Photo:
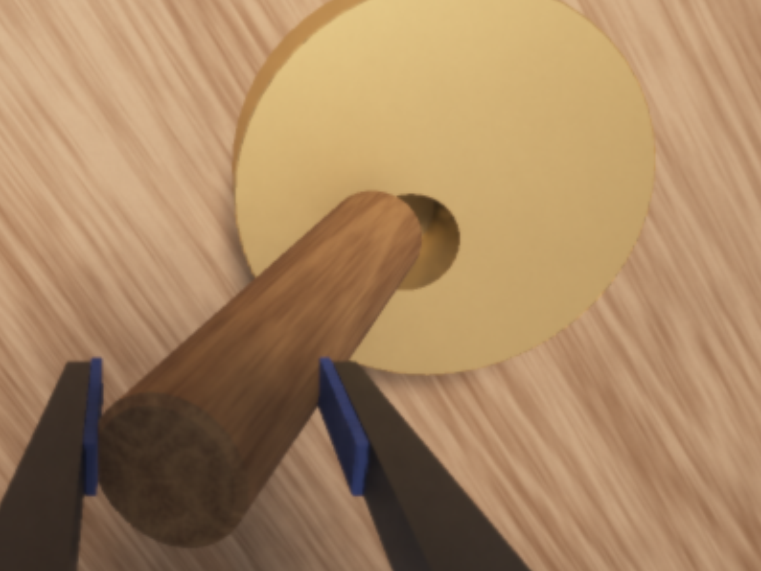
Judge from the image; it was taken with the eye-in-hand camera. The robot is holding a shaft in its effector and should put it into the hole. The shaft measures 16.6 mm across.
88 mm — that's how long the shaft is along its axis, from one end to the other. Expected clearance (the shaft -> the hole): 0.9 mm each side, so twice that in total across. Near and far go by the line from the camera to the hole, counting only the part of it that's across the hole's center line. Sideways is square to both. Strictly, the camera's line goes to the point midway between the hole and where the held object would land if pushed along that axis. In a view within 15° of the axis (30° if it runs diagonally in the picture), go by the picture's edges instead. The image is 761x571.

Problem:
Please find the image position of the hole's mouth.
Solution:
(407, 243)
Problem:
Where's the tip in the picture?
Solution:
(374, 235)
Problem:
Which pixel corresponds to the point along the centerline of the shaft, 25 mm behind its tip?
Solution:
(336, 278)
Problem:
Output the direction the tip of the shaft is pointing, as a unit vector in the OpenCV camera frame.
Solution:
[0.45, -0.30, 0.84]
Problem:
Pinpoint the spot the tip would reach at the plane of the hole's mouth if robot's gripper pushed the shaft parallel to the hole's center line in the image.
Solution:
(371, 228)
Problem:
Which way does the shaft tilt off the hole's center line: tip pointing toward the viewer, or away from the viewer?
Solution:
Away
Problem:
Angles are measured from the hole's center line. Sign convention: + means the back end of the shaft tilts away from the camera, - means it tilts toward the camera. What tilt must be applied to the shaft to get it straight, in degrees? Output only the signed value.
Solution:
+13
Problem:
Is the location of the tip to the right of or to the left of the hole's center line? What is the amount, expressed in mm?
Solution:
4.3 mm left
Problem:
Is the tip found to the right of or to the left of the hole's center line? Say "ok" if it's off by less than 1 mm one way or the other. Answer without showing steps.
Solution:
Left
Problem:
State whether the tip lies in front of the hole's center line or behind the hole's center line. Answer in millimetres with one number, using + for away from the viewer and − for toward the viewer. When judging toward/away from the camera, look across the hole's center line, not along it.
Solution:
-5.7
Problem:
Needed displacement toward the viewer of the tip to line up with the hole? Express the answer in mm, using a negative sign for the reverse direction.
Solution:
-5.7
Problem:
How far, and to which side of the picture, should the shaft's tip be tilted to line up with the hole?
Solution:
18° to the left
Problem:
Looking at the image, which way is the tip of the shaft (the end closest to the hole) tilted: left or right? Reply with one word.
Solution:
right
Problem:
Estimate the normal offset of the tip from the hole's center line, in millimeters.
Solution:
7.1
